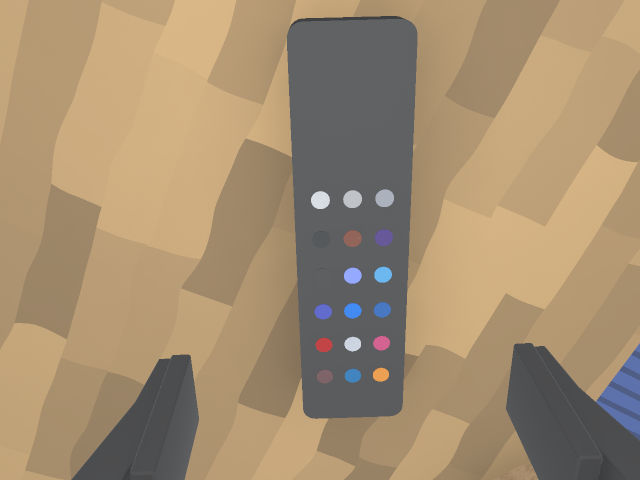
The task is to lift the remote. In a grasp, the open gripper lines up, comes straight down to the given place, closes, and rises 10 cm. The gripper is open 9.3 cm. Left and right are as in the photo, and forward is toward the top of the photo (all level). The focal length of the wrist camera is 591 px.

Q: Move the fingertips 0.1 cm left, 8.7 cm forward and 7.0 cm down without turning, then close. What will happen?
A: It's held firmly, and lifts cleanly.

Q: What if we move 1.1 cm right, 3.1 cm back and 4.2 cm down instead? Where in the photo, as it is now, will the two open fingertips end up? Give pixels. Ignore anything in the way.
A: (249, 384) and (491, 376)

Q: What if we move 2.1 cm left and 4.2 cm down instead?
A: (156, 315) and (413, 306)

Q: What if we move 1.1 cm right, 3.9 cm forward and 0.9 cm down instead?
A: (227, 254) and (555, 244)
